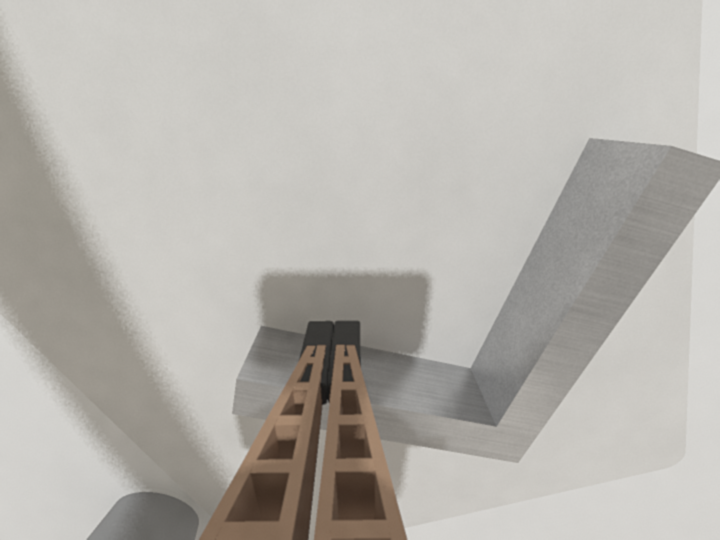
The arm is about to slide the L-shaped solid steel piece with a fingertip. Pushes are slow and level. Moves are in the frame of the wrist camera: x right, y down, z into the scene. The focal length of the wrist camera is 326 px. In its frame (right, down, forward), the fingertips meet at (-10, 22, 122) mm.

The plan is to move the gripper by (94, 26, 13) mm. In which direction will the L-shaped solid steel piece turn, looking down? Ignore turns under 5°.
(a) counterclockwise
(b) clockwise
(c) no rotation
c

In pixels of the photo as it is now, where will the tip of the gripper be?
(564, 387)

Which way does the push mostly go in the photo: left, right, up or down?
right
